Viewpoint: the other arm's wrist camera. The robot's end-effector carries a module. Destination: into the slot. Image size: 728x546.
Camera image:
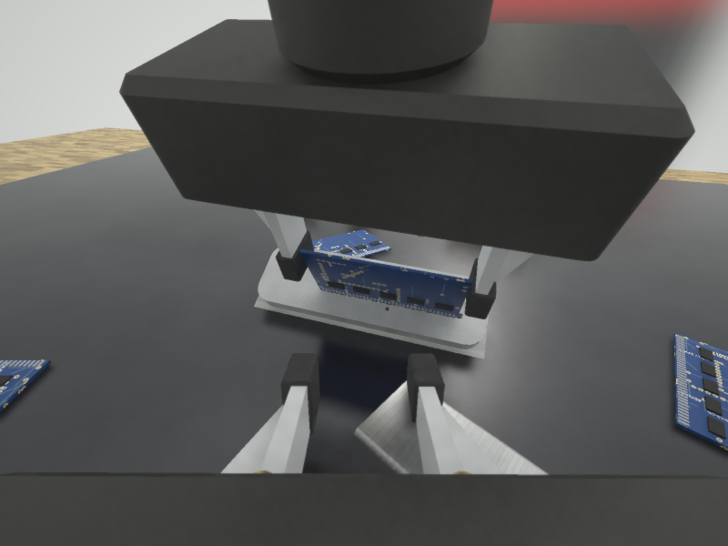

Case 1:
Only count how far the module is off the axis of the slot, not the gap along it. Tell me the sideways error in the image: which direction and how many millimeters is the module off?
Left, 1.7 mm
